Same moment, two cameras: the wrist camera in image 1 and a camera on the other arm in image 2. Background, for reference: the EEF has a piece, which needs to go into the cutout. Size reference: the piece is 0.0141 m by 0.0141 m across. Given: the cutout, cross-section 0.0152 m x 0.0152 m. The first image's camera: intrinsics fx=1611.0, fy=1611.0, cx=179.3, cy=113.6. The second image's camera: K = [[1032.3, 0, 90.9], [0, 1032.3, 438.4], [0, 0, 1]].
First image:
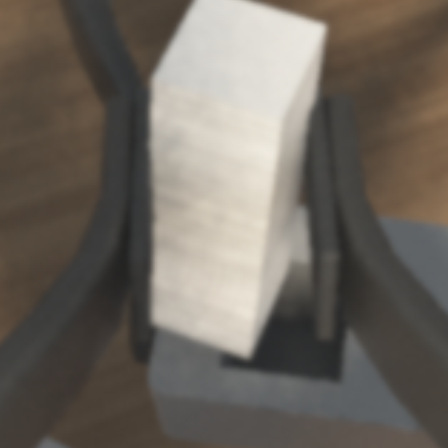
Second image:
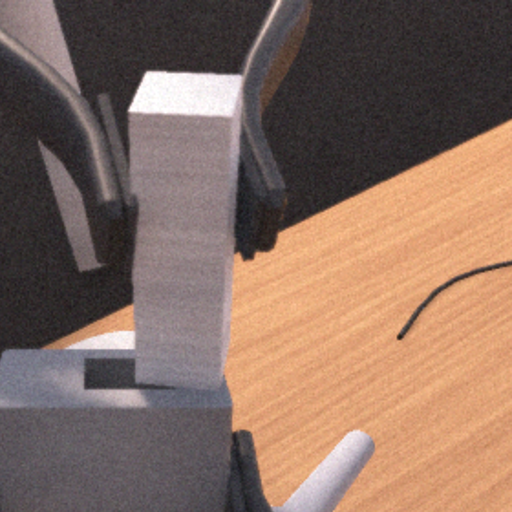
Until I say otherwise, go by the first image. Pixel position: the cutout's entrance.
(288, 316)
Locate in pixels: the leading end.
(216, 294)
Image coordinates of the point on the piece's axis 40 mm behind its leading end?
(236, 95)
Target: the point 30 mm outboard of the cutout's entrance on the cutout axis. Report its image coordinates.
(291, 240)
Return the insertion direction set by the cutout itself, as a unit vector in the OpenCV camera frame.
[0.05, 0.40, 0.92]
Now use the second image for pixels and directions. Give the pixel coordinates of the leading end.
(183, 361)
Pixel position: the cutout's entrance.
(128, 372)
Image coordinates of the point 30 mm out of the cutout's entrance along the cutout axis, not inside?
(130, 198)
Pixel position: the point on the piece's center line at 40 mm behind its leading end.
(186, 140)
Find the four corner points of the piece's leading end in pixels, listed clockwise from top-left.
(150, 334), (229, 341), (219, 390), (135, 382)
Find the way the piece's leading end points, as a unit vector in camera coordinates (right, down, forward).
[0.05, 0.76, 0.65]
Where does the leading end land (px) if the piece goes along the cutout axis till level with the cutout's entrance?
(183, 374)
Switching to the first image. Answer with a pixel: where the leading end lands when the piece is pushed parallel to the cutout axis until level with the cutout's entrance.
(216, 300)
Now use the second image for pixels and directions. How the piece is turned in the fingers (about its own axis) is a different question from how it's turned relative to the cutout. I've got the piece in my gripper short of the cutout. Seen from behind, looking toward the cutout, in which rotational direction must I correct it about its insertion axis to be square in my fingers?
Counter-clockwise
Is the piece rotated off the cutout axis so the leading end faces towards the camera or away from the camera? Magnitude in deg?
Away, 16.2°
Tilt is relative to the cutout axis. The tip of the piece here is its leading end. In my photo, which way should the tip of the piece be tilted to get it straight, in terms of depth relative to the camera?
Toward the camera
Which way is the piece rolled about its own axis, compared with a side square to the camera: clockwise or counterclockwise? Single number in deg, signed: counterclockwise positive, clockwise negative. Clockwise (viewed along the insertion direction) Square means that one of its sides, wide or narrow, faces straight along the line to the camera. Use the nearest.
-8.2
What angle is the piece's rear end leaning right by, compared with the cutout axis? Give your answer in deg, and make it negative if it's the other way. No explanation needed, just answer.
-1.6
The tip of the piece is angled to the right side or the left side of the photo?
It is angled to the right side.
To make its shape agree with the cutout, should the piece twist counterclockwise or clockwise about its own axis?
Counterclockwise
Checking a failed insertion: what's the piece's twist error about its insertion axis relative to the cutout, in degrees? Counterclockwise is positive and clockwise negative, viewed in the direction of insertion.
-12.7°
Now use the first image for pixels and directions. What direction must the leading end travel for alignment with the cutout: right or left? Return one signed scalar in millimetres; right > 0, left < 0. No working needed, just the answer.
9.1
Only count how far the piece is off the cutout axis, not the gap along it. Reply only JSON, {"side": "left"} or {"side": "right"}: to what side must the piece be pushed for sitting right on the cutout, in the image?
{"side": "right"}
